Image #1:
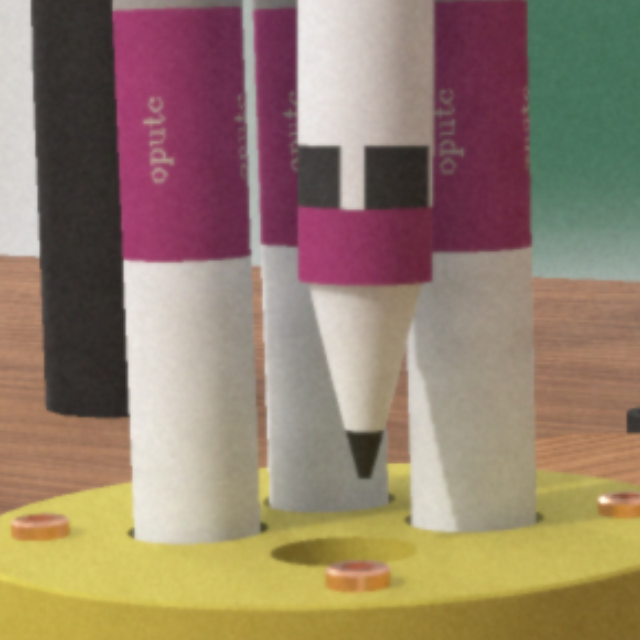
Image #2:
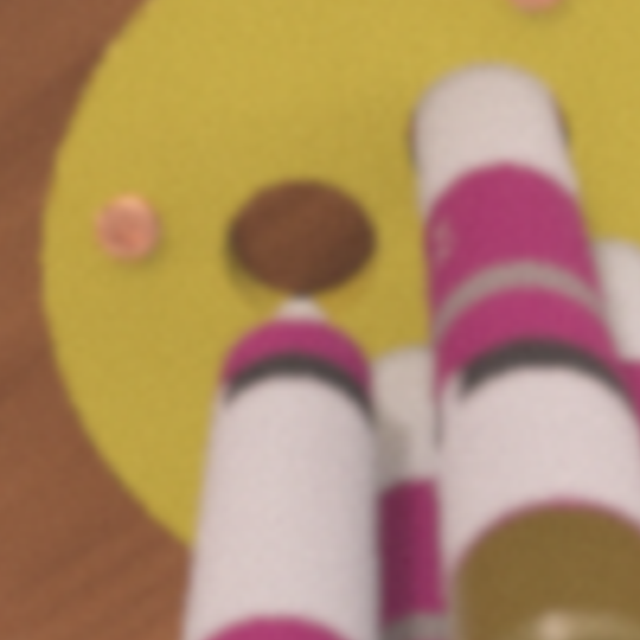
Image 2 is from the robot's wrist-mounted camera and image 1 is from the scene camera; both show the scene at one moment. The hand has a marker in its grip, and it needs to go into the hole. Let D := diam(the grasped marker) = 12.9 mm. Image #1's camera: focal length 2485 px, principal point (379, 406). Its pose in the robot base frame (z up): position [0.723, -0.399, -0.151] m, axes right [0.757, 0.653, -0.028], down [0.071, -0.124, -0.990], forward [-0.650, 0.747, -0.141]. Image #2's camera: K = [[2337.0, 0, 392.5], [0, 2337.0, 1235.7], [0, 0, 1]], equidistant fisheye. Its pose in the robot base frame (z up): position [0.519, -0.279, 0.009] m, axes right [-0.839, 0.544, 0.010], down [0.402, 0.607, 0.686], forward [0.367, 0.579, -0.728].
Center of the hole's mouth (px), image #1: (344, 551)
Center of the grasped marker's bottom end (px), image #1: (364, 477)
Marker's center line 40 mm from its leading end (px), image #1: (365, 63)
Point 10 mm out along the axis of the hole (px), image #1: (341, 449)
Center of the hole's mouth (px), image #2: (301, 251)
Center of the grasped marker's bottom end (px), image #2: (301, 300)
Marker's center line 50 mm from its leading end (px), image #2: (285, 561)
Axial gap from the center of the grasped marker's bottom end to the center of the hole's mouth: 7.1 mm
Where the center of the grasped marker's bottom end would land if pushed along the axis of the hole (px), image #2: (303, 274)
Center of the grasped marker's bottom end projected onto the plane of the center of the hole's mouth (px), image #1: (366, 549)

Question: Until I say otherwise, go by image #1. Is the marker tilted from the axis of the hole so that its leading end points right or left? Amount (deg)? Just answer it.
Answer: Left, 2 degrees

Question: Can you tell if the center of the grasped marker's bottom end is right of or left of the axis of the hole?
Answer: Right

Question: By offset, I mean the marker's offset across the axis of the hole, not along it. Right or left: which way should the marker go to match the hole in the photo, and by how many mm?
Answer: Left, 2.2 mm

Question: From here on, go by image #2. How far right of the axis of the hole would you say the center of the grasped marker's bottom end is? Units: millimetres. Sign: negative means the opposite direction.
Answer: 0.3
